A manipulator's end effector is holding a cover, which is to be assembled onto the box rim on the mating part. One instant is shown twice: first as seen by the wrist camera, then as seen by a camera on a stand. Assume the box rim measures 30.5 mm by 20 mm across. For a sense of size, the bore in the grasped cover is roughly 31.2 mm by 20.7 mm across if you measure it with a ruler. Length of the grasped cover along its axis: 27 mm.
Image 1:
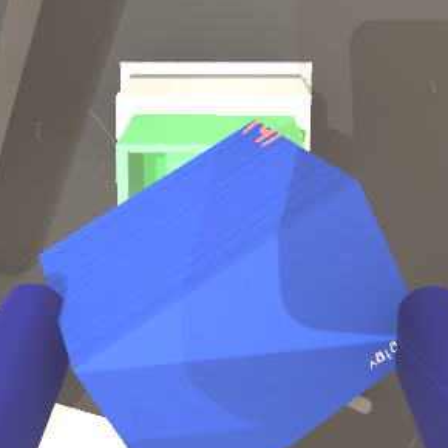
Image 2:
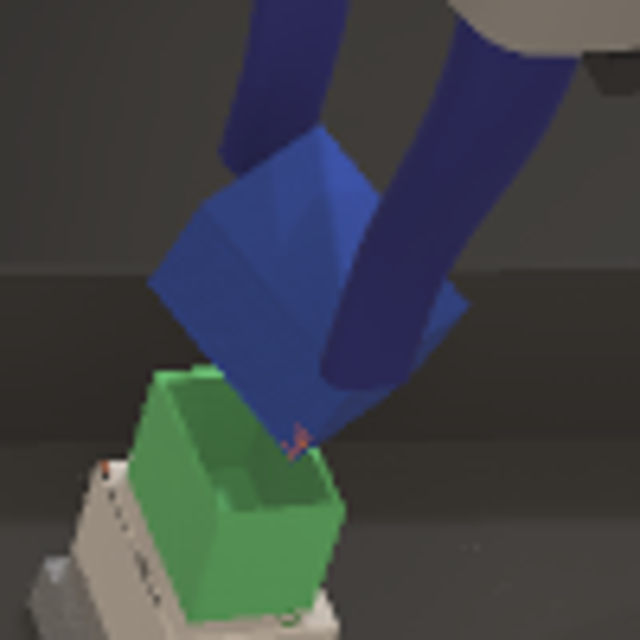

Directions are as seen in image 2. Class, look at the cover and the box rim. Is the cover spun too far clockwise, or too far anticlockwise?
anticlockwise

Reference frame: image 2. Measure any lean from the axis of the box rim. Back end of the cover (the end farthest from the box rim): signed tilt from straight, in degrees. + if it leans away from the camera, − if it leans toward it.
-18.7°

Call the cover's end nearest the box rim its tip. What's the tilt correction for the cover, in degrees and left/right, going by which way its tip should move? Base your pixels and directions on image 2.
9.9° right

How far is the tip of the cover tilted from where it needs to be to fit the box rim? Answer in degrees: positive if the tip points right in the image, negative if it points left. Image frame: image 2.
-9.9°

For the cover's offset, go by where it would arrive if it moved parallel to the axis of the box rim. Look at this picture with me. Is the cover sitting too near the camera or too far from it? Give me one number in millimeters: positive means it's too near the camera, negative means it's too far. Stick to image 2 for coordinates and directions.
-2.3 mm

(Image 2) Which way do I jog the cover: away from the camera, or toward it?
toward

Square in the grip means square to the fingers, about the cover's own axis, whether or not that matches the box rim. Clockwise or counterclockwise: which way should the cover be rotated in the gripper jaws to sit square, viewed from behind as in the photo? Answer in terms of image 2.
Clockwise

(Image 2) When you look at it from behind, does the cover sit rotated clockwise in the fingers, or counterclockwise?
counterclockwise

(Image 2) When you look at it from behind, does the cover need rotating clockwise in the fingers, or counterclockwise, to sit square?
clockwise

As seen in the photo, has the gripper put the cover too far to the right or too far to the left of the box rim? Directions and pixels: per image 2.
It has put it too far to the left.
